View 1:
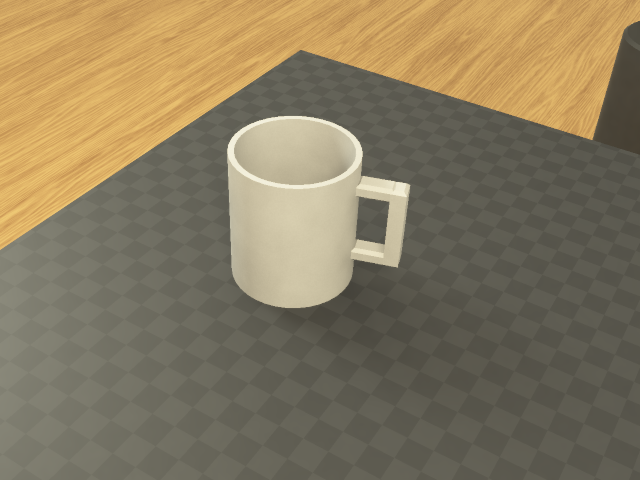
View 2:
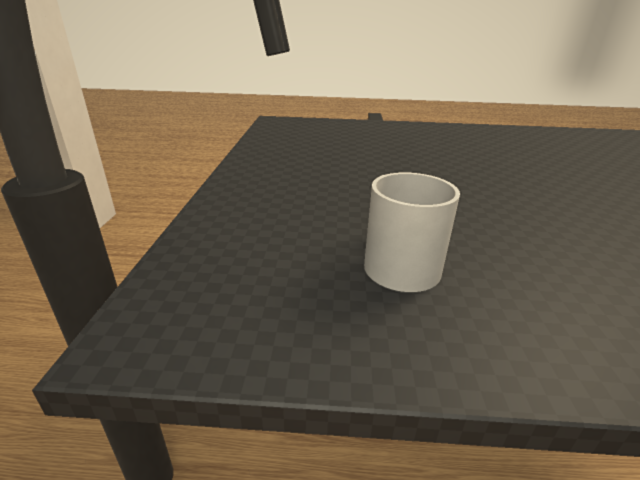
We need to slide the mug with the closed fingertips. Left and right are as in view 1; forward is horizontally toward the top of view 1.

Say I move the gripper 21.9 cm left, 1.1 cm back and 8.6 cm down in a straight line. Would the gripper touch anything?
No
